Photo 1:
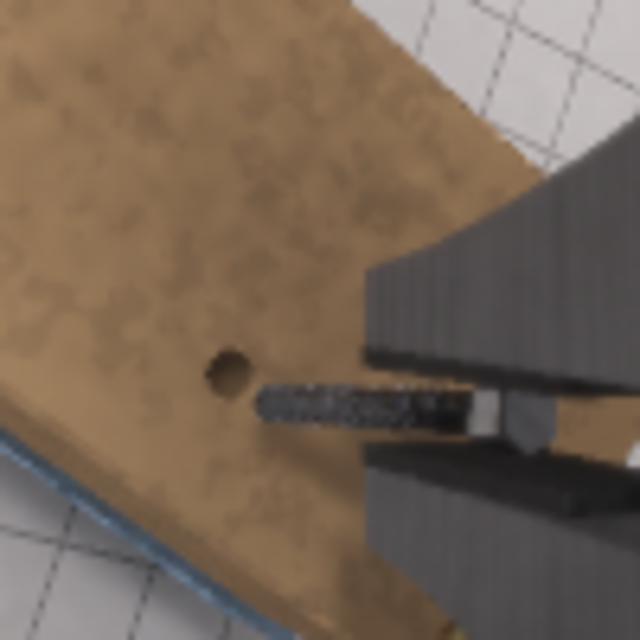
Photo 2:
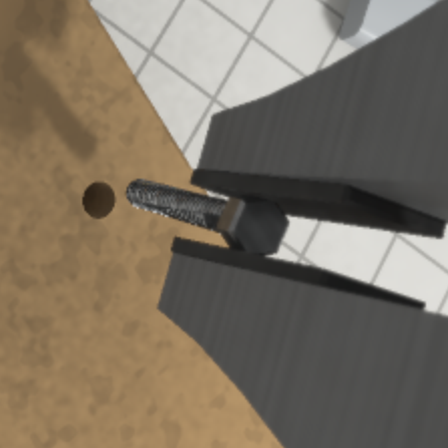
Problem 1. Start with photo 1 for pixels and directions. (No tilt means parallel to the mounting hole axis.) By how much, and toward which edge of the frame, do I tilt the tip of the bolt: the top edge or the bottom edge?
6° toward the top edge
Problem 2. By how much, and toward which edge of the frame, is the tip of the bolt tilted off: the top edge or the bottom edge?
6° toward the bottom edge
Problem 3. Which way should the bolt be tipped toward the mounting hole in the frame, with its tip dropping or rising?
rising
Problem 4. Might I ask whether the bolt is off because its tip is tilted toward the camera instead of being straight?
Yes
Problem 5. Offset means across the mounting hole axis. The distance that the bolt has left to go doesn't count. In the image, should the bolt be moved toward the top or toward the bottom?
Top
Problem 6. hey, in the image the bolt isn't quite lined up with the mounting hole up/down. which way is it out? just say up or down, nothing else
down
